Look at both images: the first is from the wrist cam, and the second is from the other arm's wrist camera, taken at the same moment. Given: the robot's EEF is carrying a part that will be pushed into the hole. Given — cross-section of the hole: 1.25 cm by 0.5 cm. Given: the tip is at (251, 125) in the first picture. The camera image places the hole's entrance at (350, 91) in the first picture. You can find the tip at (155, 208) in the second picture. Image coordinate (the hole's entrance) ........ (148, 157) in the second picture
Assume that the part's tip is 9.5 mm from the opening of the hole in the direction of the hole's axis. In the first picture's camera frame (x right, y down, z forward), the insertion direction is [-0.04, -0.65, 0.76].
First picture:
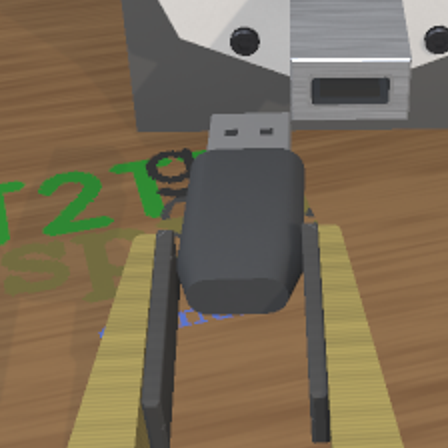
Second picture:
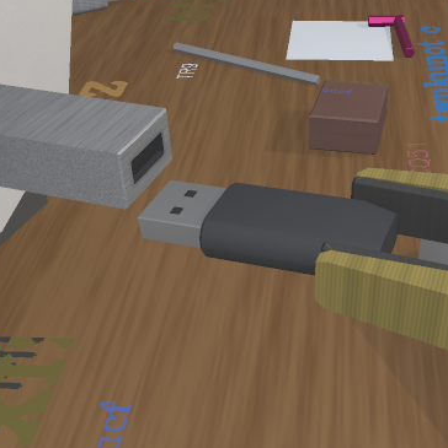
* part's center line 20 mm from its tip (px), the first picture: (245, 200)
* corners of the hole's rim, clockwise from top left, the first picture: (311, 77), (390, 77), (388, 104), (311, 104)
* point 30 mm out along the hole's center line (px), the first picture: (359, 205)
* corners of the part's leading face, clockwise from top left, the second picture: (169, 179), (173, 200), (141, 238), (136, 216)
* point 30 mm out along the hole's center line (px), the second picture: (298, 182)
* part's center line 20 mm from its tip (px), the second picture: (264, 225)
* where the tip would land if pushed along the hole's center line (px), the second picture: (106, 199)
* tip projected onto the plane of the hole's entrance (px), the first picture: (252, 91)
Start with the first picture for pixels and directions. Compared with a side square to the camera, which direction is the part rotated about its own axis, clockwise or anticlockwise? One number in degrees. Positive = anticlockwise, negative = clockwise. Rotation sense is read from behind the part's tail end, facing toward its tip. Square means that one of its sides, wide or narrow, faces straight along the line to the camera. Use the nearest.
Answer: 8
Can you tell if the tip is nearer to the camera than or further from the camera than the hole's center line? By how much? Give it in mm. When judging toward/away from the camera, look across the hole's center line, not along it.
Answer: 0 mm
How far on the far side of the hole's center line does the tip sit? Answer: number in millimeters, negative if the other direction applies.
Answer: 0
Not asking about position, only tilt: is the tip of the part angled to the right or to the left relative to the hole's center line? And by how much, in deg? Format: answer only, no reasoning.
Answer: 1° right
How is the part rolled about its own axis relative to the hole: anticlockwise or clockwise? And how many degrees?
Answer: 2° anticlockwise
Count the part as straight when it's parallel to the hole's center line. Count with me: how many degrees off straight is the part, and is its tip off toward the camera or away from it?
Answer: 2 degrees, away from the camera.
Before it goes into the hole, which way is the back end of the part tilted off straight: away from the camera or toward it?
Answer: The back end is tilted 2° toward the camera.
